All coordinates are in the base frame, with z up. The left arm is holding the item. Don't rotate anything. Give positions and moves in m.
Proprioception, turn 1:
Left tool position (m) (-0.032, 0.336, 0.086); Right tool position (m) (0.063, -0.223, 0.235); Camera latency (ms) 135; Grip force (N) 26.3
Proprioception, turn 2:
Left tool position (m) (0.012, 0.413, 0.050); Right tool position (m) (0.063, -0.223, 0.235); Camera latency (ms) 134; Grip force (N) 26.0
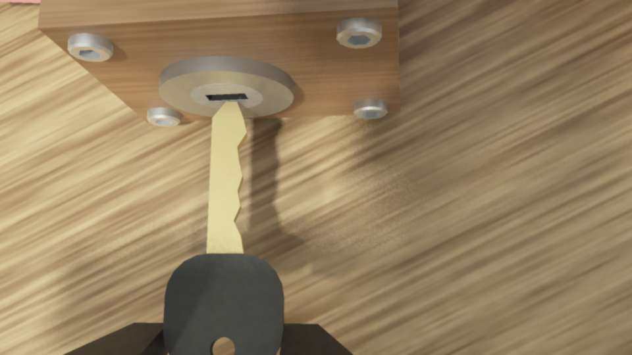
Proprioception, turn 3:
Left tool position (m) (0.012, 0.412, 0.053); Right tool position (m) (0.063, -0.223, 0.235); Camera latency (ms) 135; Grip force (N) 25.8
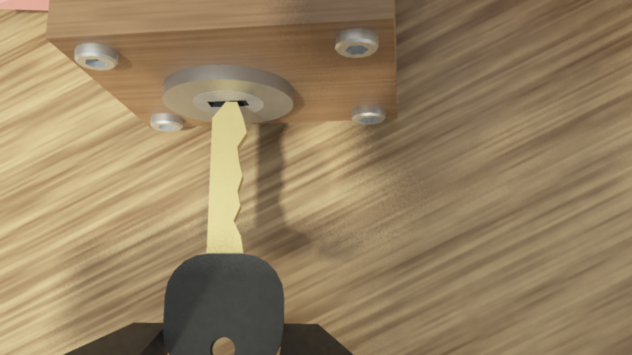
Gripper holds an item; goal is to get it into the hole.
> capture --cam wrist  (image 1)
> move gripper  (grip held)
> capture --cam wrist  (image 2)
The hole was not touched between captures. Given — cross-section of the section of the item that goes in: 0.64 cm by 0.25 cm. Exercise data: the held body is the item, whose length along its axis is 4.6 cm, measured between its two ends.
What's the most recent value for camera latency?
135 ms
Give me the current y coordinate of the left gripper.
0.412
